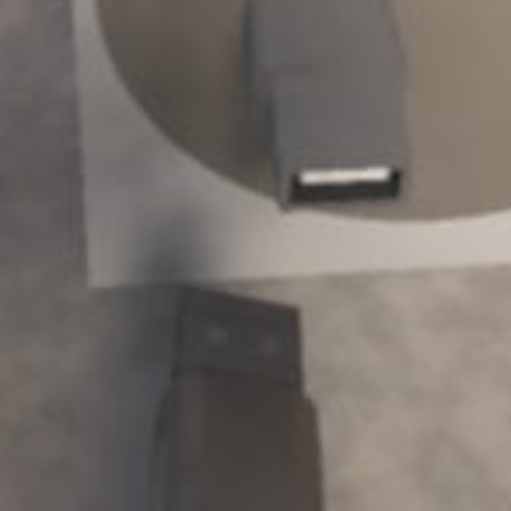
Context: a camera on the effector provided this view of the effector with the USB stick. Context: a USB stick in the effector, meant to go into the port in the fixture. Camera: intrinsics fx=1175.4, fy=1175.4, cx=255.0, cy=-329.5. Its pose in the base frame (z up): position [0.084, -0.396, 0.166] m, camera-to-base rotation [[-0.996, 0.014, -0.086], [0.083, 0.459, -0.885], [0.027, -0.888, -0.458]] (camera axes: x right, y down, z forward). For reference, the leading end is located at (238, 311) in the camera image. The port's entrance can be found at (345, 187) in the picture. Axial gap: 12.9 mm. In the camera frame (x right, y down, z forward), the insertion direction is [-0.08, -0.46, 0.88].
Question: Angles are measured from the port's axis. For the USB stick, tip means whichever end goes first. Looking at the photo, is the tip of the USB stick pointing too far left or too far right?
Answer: It's pointing too far right.

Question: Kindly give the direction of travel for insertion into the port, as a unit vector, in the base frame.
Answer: [0.00, -1.00, 0.00]

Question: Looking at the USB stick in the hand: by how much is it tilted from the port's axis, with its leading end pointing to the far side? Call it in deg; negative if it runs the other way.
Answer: 12

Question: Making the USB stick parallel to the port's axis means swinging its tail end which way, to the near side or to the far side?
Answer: far side

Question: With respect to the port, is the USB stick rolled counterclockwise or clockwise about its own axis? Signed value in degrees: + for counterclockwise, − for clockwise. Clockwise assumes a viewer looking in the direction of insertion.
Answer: -13

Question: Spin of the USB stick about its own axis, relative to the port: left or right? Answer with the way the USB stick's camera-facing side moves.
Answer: right

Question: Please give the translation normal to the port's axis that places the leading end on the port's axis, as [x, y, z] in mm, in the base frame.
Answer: [-12.8, 0.0, 1.4]

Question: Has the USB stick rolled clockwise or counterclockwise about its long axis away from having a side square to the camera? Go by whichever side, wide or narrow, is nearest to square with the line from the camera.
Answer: clockwise

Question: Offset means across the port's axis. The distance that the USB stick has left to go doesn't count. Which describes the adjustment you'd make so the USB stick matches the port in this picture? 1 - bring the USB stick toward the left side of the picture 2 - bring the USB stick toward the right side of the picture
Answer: 2

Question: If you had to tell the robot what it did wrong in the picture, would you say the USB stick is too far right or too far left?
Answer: I'd say it's too far left.
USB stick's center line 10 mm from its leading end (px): (237, 397)
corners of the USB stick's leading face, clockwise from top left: (185, 282), (301, 305), (290, 340), (175, 318)
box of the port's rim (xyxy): [288, 168, 402, 205]
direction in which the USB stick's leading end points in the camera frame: [0.00, -0.27, 0.96]
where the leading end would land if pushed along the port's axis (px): (230, 202)
